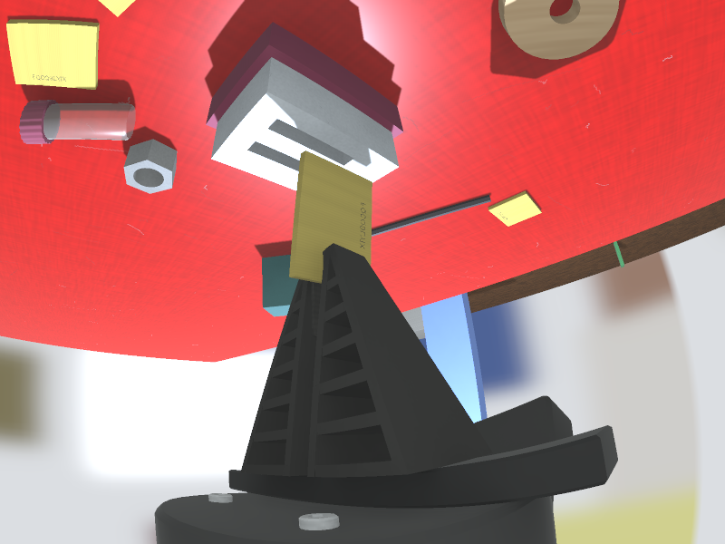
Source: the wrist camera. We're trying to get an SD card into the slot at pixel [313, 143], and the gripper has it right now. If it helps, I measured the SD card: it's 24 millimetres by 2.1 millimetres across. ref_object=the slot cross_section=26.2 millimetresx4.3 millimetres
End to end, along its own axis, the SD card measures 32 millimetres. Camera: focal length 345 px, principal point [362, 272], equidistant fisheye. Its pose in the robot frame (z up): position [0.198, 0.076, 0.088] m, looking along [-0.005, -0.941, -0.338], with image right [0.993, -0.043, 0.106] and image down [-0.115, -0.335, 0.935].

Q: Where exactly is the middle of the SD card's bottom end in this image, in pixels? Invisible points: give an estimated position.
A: [338, 167]

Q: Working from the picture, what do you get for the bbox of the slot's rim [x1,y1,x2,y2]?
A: [267, 118, 354, 165]

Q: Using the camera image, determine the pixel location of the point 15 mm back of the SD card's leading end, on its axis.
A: [336, 219]

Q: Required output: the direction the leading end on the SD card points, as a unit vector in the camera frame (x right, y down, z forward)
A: [0.02, -0.98, 0.21]

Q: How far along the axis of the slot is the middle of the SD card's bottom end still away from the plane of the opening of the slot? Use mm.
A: 4 mm

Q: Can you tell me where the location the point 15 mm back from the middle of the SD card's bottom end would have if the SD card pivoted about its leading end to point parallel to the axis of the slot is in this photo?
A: [343, 215]

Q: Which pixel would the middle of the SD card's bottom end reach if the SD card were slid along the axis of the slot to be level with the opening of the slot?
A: [337, 155]

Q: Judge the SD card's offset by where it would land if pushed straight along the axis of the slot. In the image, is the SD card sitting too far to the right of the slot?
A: Yes

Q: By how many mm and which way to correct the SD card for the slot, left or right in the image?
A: 6 mm left

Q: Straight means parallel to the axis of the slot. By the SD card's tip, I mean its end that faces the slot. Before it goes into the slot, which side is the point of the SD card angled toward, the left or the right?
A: It's angled toward the right.

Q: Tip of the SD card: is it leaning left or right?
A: Right.

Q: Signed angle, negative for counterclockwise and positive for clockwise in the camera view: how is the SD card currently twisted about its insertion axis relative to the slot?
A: -2°

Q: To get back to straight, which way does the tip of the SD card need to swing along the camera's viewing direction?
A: Away from the camera

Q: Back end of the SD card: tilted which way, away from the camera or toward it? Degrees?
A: Away from the camera, 8°

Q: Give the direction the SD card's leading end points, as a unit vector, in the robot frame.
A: [0.14, 0.12, -0.98]

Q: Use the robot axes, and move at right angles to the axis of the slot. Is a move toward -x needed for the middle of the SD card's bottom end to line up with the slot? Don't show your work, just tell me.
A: Yes

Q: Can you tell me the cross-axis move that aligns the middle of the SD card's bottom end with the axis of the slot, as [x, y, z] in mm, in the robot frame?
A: [-5.8, 6.4, 0.0]

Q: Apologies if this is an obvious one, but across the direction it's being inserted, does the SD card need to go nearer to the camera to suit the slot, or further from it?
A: nearer

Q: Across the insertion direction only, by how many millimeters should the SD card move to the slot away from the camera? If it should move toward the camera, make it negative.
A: -6 mm
